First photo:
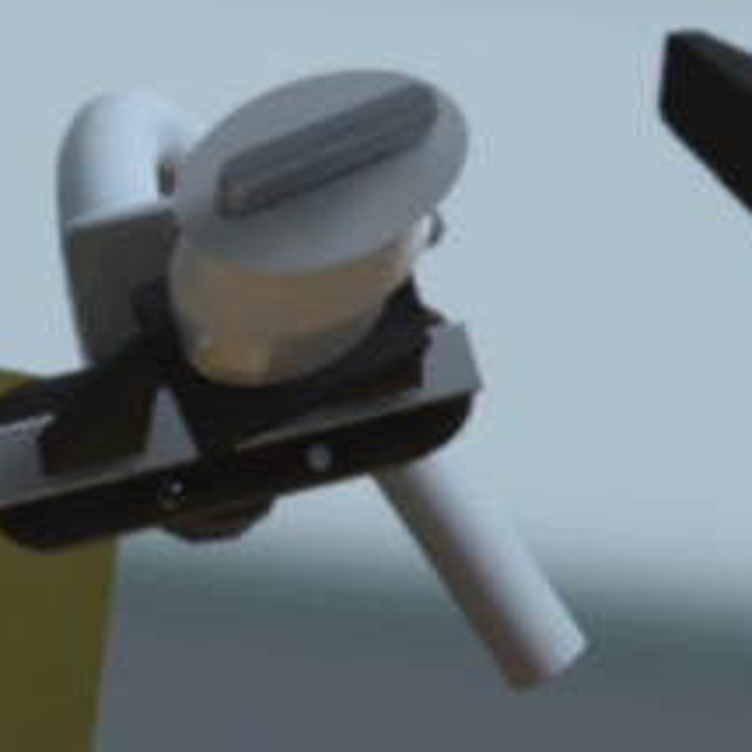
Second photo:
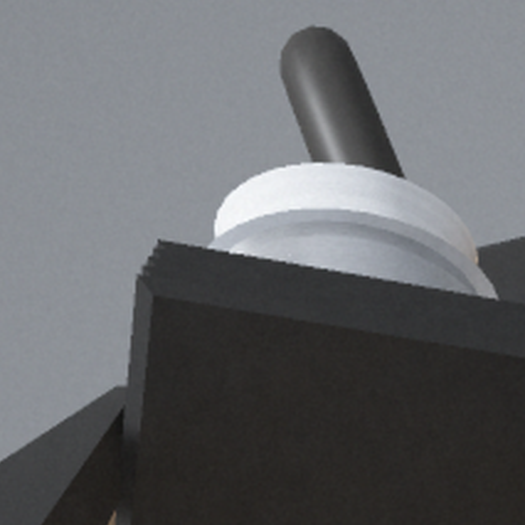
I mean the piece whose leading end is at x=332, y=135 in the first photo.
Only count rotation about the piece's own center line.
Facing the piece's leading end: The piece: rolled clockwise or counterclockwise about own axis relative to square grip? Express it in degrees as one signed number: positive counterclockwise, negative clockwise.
11

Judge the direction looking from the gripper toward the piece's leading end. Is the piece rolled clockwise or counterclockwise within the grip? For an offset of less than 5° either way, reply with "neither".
clockwise

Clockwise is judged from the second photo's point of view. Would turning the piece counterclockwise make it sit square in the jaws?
yes

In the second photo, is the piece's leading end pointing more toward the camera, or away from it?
away

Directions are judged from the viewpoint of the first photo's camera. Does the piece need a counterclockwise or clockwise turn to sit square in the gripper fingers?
clockwise
